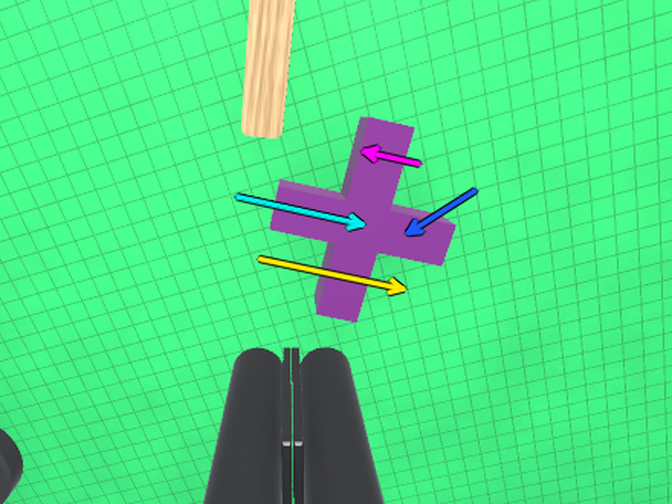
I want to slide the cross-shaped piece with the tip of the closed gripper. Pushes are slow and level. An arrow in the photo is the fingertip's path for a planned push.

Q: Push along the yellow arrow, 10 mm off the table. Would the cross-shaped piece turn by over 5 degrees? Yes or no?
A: Yes
